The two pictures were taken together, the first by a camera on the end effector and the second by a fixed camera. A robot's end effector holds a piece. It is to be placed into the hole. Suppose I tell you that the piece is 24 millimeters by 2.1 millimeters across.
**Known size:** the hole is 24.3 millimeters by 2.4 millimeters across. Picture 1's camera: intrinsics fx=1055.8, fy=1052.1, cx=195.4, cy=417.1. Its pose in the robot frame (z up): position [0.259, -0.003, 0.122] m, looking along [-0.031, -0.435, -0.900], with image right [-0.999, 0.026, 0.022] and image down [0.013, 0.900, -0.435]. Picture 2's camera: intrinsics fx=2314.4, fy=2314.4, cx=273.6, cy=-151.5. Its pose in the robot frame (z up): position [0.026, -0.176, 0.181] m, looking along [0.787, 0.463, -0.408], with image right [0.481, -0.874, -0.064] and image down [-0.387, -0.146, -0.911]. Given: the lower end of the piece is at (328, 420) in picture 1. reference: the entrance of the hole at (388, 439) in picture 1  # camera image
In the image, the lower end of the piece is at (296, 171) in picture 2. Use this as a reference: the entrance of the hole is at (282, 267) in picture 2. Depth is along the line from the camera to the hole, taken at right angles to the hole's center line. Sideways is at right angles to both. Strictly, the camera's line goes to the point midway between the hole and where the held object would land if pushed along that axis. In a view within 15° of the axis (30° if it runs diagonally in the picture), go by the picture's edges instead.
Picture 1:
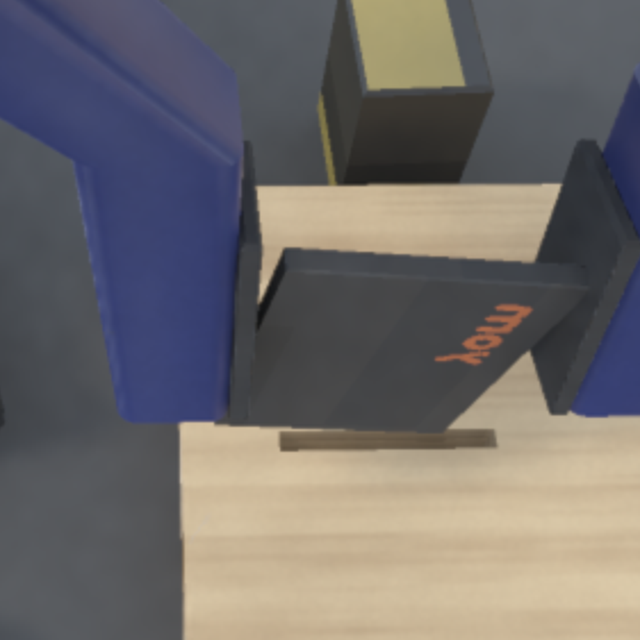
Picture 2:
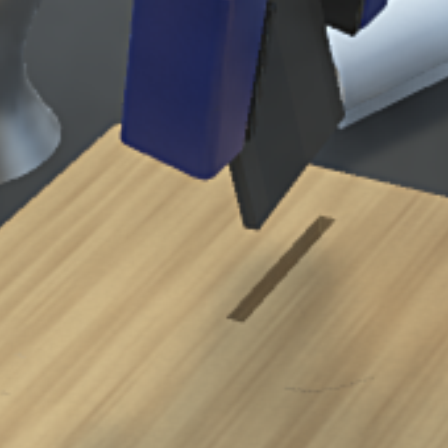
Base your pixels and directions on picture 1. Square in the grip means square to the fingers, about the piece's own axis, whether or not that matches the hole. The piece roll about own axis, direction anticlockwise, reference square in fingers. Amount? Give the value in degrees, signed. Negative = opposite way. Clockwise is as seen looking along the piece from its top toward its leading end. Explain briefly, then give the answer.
Across its leading end, its midline runs from (213, 416) to (440, 425)
Square in the fingers, that would run from (213, 417) to (440, 424)
So it's rolled about 0°
=> 0
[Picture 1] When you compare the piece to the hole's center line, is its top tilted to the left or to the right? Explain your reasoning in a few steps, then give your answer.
Leading end at (328, 420)
30 mm back along its center line: (432, 280)
If it were straight, that would be at (381, 253)
The difference has a component of 57.0 px to the right
At about 13.1 px/mm, that's 57.0 / 13.1 = 4.4 mm
Its top leans asin(4.4 / 30) = 8° that way, so its leading end points to the left
=> right
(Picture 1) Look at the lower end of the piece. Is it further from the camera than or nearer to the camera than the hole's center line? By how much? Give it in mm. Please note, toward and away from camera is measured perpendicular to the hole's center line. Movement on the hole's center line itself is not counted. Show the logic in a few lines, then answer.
Picture 1: leading end at (328, 420), hole at (388, 439)
Picture 2: leading end at (296, 171), hole at (282, 267)
Let g be the gap along the axis, d the offset away from picture 1's camera, and s the offset to the right in picture 1
s ≈ -6.6 mm
In picture 1 it looks -0.7 mm out along the axis: 0.46 g + 0.89 d + 0.05 s = -0.7
In picture 2 it looks 11.7 mm out along the axis: 0.83 g - 0.46 d - 0.32 s = 11.7
Solving: g = 8.8 mm, d = -5.0 mm
=> nearer, 5.0 mm
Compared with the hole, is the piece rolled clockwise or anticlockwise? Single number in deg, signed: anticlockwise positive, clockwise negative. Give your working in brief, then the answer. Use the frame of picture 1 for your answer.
Across its leading end, its midline runs from (213, 416) to (440, 425)
Matched to the hole, that would run from (213, 416) to (440, 425)
So it's rolled about 0°
=> 0
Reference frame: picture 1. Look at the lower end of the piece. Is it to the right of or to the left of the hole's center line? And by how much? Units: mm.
left, 6.6 mm
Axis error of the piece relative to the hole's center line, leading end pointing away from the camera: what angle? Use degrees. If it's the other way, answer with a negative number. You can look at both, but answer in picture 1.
1
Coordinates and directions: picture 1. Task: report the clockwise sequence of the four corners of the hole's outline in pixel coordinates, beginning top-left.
(278, 431), (494, 428), (497, 448), (279, 451)
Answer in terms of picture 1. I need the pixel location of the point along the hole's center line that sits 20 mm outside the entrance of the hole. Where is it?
(427, 351)
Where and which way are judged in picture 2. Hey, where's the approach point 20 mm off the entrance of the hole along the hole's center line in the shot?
(272, 129)
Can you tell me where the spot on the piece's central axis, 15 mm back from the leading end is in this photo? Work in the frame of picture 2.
(273, 74)
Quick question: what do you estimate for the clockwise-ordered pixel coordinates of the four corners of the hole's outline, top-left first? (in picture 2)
(319, 215), (336, 219), (243, 322), (226, 318)
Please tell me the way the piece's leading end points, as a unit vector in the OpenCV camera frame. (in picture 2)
[0.19, 0.86, 0.47]
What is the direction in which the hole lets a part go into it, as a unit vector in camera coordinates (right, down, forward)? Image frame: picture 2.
[0.06, 0.91, 0.41]
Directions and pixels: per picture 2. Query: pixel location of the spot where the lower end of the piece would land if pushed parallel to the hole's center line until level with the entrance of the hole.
(300, 230)
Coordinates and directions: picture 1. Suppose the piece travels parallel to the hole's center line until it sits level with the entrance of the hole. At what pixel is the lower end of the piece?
(317, 455)
